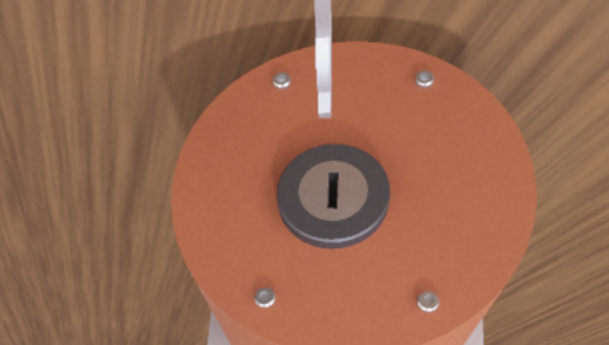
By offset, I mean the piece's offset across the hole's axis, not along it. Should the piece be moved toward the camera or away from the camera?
away from the camera
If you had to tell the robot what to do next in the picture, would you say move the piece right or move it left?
I'd say move it right.
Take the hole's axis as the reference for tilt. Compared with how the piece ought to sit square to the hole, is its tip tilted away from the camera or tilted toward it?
Toward it
